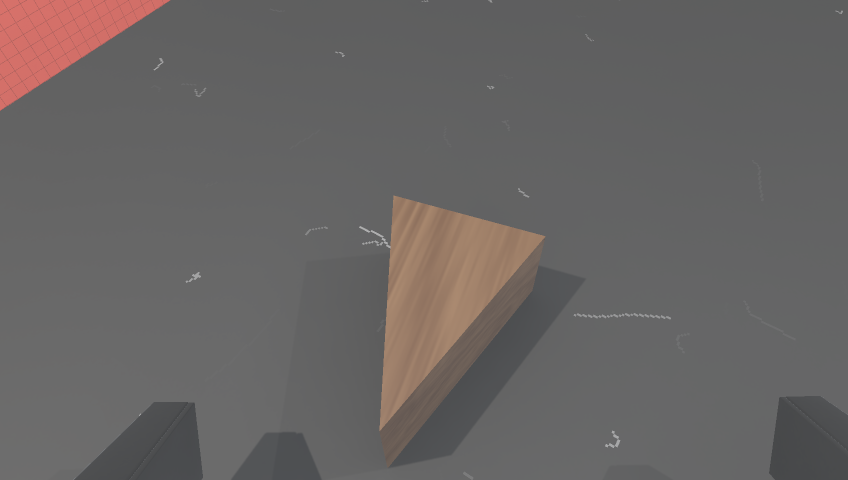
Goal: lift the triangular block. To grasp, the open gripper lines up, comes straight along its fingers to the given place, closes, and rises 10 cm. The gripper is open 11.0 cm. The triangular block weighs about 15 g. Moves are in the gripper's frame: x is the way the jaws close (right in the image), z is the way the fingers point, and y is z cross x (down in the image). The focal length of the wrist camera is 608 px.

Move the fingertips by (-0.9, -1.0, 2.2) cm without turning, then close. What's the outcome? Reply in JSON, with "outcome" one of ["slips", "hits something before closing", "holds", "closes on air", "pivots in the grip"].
{"outcome": "holds"}

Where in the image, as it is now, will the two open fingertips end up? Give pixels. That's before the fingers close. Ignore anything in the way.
(192, 346) and (685, 341)
